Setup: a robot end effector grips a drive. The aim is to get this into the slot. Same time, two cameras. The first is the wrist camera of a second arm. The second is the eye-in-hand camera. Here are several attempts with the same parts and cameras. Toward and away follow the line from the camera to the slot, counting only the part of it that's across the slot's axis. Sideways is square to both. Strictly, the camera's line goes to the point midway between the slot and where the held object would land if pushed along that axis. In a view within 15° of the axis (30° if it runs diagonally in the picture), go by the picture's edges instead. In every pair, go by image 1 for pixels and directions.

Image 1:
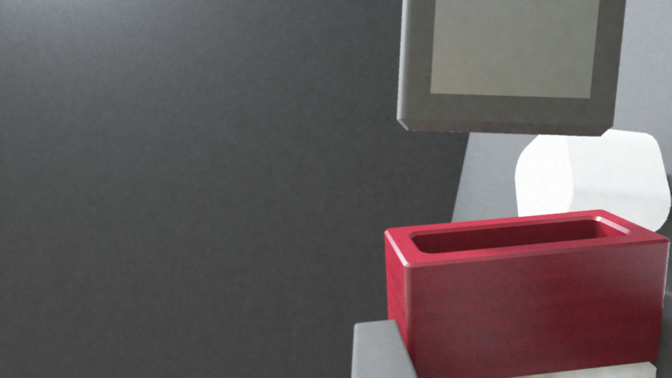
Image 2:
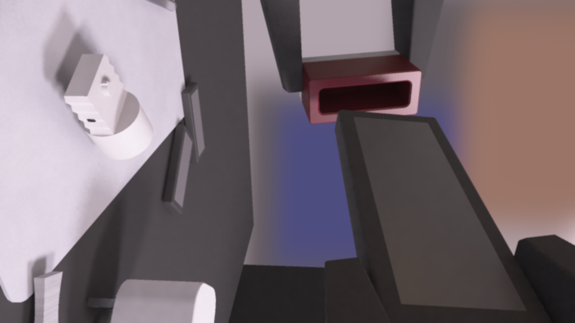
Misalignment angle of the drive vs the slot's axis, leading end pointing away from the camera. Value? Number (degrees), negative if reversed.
-8

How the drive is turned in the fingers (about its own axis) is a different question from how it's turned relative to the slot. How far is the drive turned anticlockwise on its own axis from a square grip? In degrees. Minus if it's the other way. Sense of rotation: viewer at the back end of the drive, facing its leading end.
-8

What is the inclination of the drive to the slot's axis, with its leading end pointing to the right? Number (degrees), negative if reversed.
-3

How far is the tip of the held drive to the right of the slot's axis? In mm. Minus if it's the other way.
-3

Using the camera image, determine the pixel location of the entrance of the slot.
(516, 233)

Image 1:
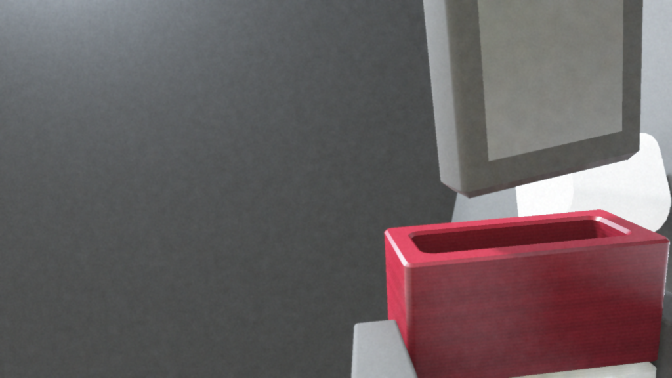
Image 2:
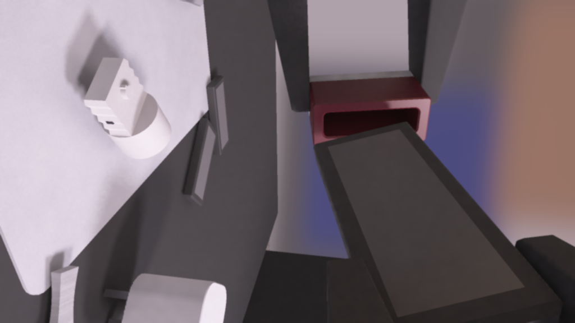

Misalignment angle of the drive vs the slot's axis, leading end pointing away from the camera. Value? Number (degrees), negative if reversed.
4

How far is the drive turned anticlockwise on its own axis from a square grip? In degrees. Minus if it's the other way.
9

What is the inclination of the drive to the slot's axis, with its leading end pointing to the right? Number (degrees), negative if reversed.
4

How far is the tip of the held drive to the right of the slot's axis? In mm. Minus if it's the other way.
3

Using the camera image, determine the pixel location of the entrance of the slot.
(516, 233)

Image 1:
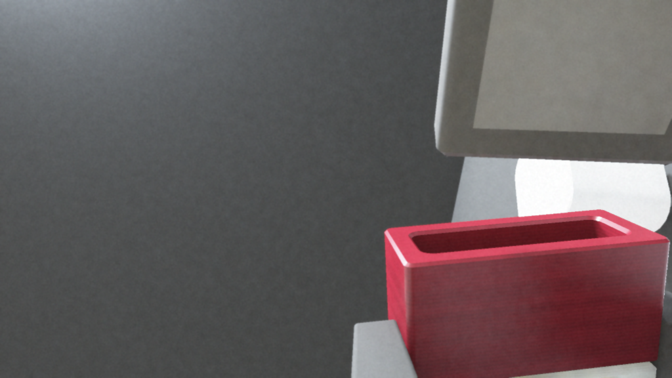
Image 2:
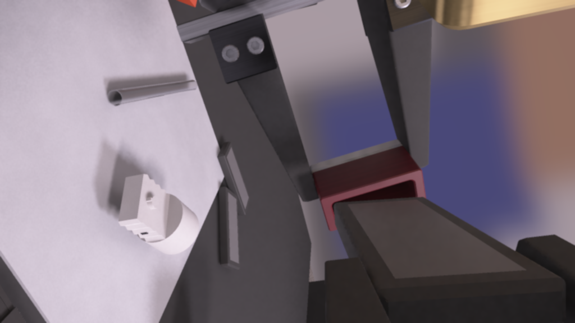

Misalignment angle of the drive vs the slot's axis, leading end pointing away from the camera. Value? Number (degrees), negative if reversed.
22

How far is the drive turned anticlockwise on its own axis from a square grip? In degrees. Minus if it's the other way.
-1

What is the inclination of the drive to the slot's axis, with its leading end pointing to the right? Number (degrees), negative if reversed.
-10

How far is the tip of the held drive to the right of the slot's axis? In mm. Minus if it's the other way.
4

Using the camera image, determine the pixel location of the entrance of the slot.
(516, 233)

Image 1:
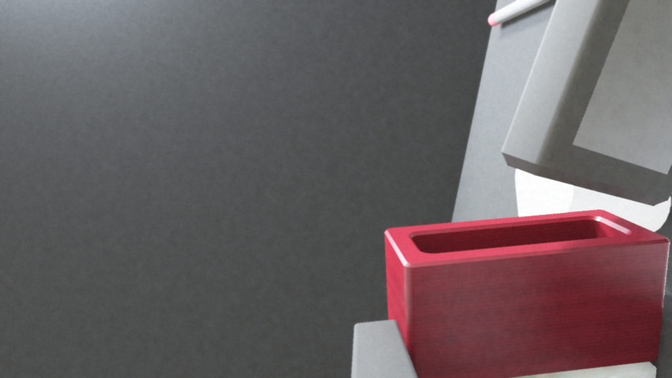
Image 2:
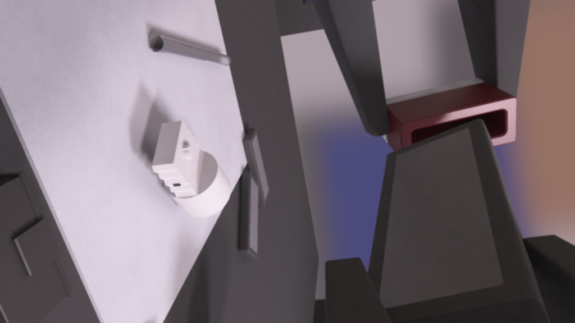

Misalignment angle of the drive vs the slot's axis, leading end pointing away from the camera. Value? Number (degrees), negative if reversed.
-10

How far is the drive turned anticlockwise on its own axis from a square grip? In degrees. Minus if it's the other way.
29

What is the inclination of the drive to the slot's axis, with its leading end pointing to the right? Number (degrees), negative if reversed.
-18

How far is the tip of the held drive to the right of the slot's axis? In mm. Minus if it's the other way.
9

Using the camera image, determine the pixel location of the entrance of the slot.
(516, 233)
